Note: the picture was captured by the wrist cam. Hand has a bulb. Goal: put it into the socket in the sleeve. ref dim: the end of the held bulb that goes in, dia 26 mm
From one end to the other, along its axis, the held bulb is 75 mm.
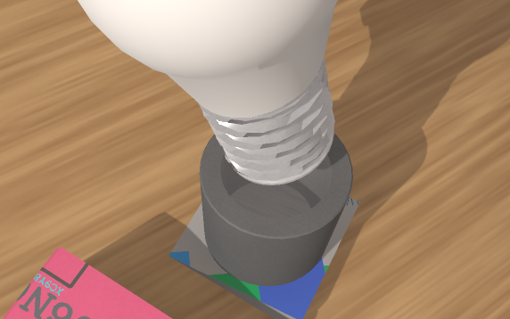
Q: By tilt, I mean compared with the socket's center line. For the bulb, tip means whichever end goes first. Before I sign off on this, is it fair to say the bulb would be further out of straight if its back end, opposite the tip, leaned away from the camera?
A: No

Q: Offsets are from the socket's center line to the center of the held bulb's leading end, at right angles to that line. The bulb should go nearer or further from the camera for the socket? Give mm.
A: Nearer, 3.9 mm.

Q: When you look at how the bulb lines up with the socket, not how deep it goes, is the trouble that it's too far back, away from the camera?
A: Yes

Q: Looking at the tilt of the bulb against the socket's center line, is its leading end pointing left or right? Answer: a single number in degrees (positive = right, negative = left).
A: 15.5

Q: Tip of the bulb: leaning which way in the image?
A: Right
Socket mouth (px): [275, 169]
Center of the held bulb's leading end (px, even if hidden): [278, 139]
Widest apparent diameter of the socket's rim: 111 px
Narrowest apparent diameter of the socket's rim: 93 px
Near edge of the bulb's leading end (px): [272, 184]
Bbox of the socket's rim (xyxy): [220, 124, 331, 218]
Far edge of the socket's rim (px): [283, 124]
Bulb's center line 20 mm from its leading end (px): [260, 80]
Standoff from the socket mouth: 6.4 mm
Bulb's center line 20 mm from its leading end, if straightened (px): [289, 75]
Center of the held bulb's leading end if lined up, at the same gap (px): [278, 153]
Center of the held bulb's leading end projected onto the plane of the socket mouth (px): [276, 155]
